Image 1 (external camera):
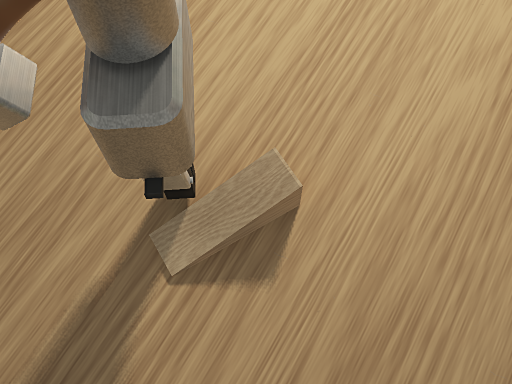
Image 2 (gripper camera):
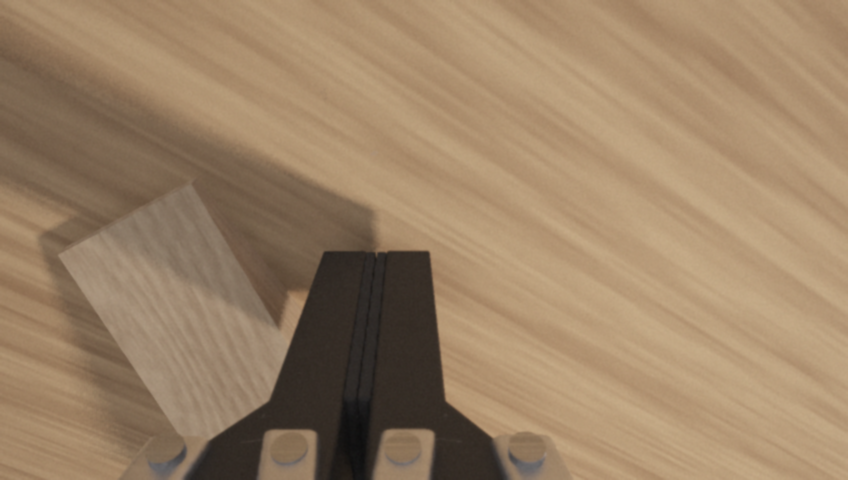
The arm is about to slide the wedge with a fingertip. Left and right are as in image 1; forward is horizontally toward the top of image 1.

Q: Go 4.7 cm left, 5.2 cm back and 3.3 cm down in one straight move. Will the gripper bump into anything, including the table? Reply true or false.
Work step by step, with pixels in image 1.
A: Path of the gripper's tip: (181, 185) to (119, 270)
Height above the table: 0.7 cm to -2.6 cm
After 1.6 cm, a finger hits the table at (154, 203).
Answer: true
